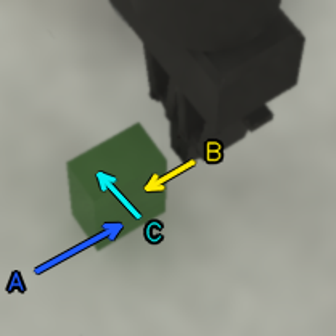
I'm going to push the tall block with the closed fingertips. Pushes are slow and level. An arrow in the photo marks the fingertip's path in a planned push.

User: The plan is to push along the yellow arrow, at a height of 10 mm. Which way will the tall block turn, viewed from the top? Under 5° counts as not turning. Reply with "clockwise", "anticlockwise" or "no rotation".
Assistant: no rotation
